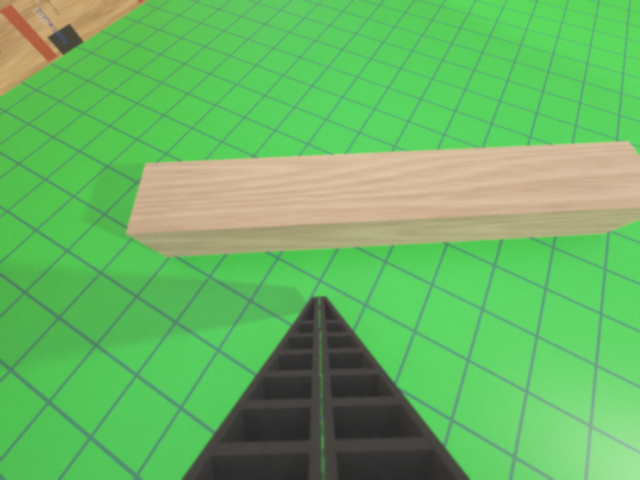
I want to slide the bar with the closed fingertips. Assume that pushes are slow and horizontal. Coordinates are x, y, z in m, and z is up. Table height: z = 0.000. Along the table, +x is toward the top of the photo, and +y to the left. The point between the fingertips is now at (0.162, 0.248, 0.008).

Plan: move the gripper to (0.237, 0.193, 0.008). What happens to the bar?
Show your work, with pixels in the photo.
The push goes from (319, 306) to (411, 178).
In the photo, it goes mostly up.
The center of mass is at (390, 200). Projected to the push's height, it's at (387, 208).
The push's line passes through the center of mass.
Pushing up, through the center of mass, slides it with almost no turn.
Answer: It slides along with almost no turn.
